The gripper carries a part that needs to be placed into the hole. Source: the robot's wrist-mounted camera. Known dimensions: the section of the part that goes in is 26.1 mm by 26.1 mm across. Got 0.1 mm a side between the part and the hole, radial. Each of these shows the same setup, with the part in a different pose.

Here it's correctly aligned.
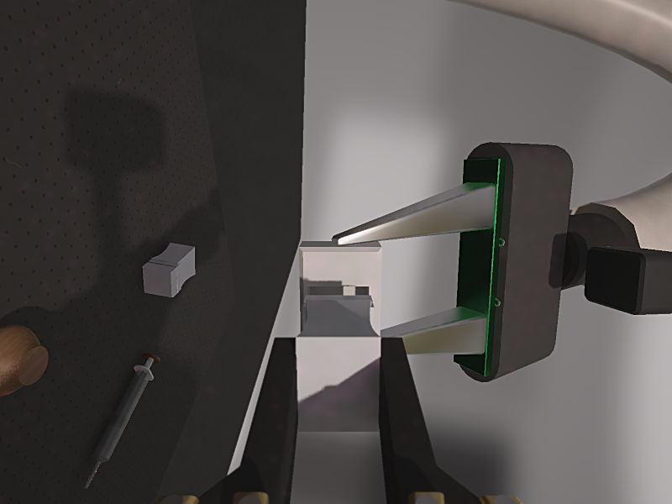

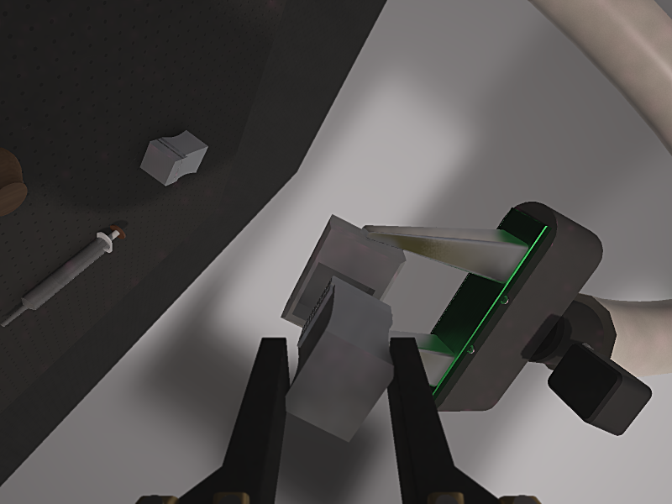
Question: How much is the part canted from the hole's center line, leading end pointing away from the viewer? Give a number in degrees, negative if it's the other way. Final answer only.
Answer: -0.6
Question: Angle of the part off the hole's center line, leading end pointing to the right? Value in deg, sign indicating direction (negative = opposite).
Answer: +1.0
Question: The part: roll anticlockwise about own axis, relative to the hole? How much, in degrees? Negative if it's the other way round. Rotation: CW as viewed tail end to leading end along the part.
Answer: -1.7
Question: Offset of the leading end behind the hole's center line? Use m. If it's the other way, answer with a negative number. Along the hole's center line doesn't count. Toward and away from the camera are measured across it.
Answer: +0.0018

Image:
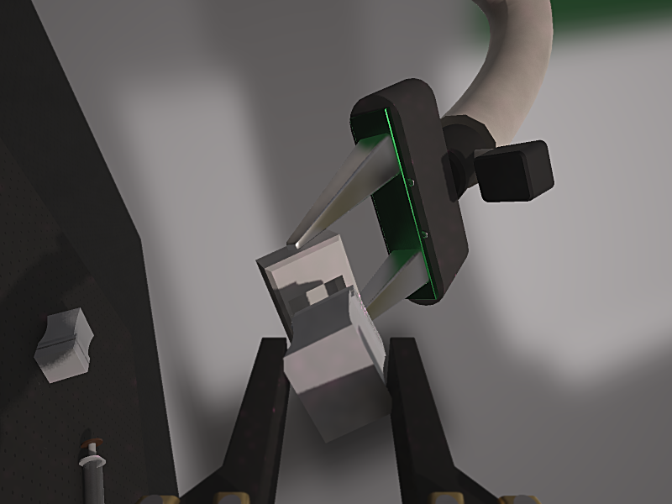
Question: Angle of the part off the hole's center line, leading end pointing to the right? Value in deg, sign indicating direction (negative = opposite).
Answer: +23.8
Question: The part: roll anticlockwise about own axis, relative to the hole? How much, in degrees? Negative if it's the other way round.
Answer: +7.3
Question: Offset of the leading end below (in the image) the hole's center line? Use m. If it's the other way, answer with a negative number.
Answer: 0.0000
